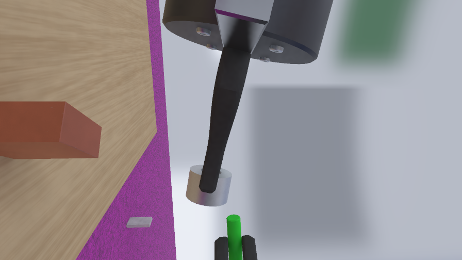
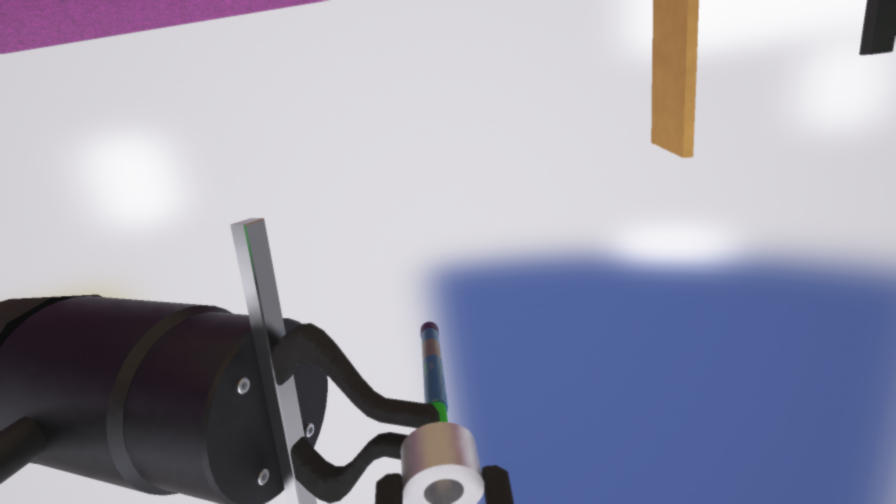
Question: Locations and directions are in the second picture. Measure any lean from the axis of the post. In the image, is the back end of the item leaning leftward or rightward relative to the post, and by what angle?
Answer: Rightward, 2°
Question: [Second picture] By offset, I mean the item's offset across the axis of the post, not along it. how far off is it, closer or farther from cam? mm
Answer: closer, 11.7 mm
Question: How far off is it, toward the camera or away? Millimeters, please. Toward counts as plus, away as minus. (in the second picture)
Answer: +11.7 mm
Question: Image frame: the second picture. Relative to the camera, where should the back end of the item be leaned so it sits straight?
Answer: Toward the camera
